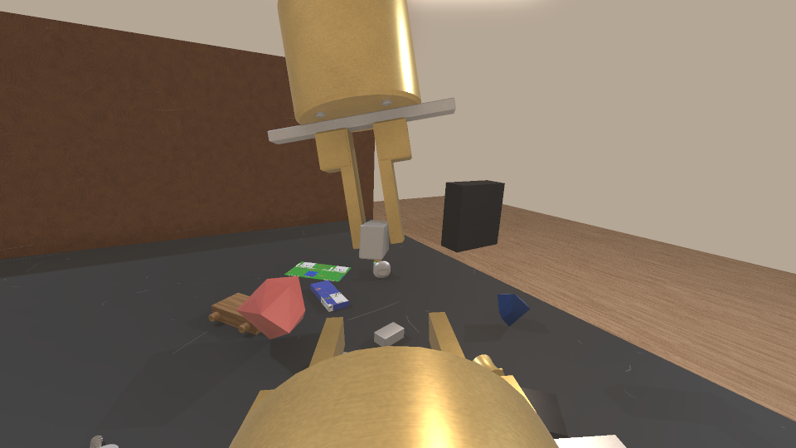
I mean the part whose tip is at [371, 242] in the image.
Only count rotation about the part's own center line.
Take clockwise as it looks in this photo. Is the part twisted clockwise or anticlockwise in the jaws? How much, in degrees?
12° clockwise
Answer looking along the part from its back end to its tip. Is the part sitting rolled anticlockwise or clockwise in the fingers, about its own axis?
anticlockwise
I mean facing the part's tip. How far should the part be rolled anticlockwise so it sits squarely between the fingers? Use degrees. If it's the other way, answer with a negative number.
12
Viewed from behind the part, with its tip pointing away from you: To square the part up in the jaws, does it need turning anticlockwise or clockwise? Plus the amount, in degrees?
12° clockwise
